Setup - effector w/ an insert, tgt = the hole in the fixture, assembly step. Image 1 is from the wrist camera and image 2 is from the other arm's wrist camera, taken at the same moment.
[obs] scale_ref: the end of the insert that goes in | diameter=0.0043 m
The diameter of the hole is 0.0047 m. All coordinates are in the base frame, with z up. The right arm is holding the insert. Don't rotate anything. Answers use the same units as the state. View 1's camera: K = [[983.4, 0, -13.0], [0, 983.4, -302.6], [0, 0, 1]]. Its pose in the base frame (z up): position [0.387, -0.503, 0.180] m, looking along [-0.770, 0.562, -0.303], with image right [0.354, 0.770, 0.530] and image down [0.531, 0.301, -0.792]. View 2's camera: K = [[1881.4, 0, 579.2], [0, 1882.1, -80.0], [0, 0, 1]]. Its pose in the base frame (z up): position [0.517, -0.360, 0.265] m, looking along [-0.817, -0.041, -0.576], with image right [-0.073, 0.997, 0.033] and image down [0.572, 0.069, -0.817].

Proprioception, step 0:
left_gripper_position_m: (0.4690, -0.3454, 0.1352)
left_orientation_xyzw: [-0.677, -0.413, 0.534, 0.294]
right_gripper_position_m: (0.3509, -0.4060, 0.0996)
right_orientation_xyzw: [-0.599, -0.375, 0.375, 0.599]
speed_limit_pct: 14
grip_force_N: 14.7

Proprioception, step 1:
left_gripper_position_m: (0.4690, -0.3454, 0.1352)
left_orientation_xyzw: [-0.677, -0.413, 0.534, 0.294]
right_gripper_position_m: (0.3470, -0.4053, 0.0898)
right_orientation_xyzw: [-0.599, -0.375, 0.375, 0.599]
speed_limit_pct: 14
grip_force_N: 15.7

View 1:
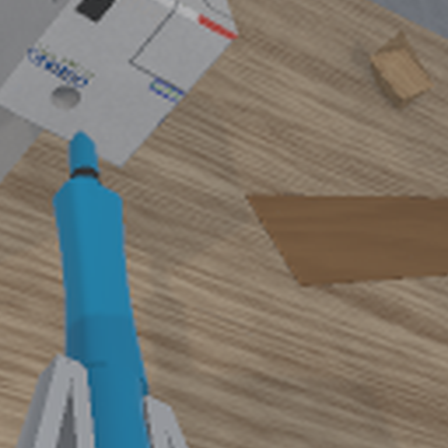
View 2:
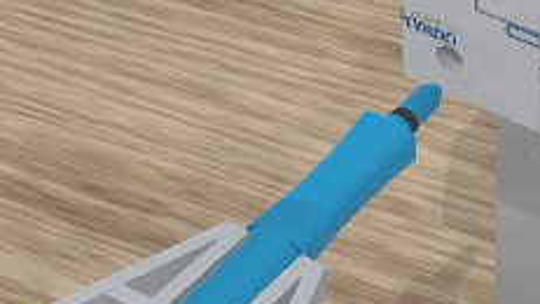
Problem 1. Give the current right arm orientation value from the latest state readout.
[-0.599, -0.375, 0.375, 0.599]
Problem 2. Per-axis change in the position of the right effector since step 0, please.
(-0.0039, 0.0007, -0.0098)
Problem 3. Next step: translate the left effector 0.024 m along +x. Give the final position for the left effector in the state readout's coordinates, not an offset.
(0.4930, -0.3454, 0.1352)
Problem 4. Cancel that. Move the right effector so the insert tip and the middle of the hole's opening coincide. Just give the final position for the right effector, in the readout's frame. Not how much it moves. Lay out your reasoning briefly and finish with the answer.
Now at (0.3470, -0.4053, 0.0898)
Move by (-0.0070, 0.0010, -0.0002)
x: 0.3470 - 0.0070 = 0.3400
y: -0.4053 + 0.0010 = -0.4043
z: 0.0898 - 0.0002 = 0.0896
So: (0.3400, -0.4043, 0.0896)
